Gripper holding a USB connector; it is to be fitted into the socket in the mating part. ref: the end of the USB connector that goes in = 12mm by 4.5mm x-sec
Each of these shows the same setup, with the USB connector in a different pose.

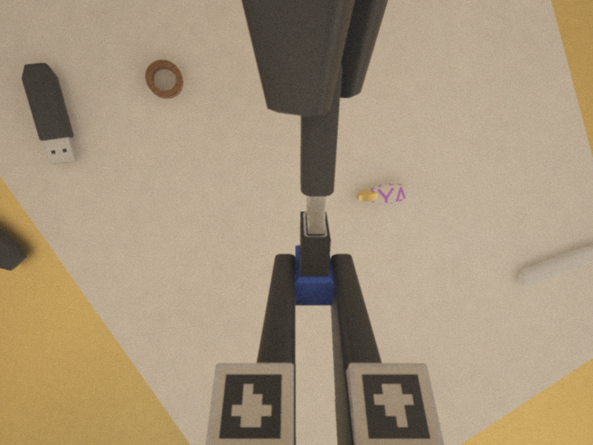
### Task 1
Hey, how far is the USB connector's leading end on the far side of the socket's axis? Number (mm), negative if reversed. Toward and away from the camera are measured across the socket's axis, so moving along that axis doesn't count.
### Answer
0.1
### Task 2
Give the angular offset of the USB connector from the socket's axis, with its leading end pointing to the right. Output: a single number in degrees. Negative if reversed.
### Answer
0
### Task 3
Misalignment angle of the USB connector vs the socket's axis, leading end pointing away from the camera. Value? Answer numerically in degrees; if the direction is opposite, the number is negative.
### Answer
0
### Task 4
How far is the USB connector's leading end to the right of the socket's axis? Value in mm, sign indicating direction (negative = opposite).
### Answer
0.1
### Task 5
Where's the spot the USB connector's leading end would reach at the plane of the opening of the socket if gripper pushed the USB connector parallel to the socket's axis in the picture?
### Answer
(314, 223)

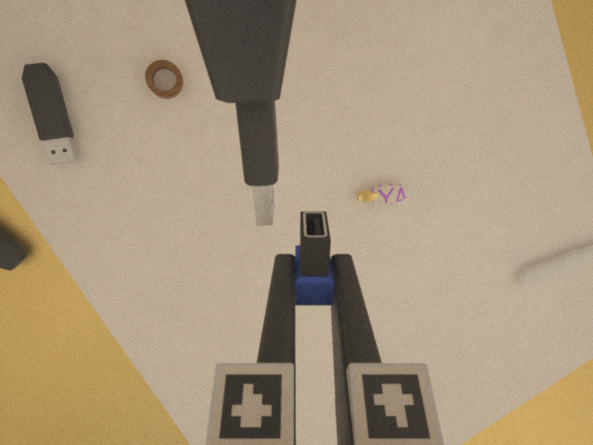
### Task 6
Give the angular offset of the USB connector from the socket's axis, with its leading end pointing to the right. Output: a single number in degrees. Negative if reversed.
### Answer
2
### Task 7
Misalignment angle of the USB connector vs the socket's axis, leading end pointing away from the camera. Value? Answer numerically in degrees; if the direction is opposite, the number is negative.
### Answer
-2
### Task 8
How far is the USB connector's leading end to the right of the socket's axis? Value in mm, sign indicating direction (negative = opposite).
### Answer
-13.8
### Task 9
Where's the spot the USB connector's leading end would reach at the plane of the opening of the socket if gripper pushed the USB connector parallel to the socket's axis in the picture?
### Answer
(266, 223)

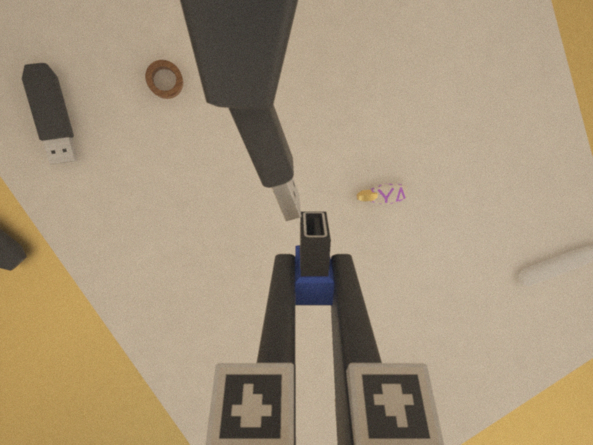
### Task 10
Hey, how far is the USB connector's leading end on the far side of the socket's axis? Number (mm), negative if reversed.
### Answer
1.6
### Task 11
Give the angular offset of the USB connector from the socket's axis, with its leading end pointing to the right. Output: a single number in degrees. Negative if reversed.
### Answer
18
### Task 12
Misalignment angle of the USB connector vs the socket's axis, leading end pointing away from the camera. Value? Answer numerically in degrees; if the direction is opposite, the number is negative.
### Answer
7
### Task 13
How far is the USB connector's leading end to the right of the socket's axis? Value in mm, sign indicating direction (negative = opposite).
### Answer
-6.3
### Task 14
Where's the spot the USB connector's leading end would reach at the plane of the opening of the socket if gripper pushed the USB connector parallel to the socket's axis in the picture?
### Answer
(292, 220)

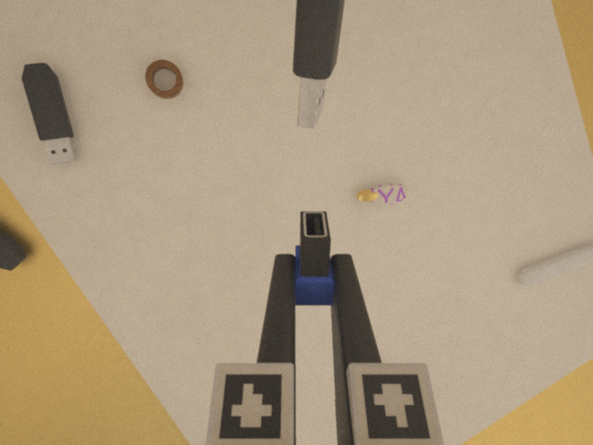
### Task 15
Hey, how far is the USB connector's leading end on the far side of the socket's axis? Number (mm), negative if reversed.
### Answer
4.1
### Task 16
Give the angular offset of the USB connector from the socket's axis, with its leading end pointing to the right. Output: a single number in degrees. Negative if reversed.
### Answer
-4
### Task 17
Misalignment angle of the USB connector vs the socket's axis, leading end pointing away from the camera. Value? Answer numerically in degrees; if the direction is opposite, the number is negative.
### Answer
9
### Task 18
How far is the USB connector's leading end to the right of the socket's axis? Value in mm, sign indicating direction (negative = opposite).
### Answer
-2.0
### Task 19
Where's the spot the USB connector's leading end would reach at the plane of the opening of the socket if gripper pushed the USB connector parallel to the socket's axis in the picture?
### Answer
(307, 216)

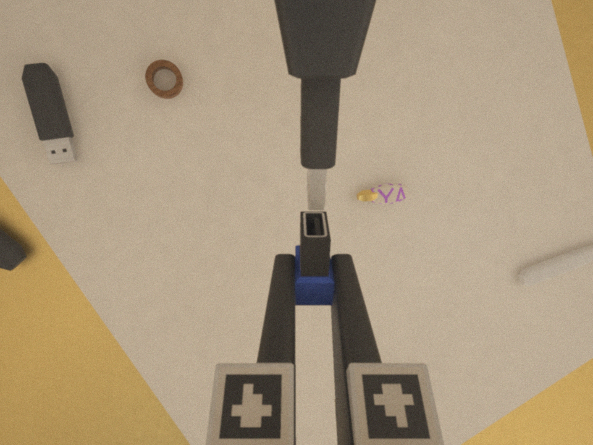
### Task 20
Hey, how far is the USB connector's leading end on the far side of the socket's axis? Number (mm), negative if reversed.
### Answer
0.0
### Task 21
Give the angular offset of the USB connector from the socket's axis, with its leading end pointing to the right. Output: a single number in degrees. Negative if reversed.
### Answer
0
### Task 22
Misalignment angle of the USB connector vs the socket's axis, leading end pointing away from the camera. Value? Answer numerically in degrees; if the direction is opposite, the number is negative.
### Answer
0
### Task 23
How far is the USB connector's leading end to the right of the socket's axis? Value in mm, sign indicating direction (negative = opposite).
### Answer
0.0
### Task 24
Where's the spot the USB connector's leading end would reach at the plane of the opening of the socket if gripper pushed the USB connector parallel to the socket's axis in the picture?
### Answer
(314, 223)
